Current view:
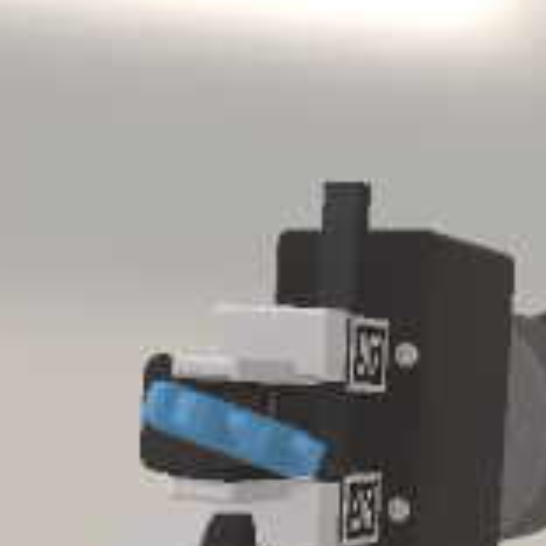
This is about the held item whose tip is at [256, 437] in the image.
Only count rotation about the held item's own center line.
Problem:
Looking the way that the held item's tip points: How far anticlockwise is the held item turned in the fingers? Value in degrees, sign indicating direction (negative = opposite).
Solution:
18
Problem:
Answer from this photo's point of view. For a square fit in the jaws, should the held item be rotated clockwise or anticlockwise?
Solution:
Anticlockwise
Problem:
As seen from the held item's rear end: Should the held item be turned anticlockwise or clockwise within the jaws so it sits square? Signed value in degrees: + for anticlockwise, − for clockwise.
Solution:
-18
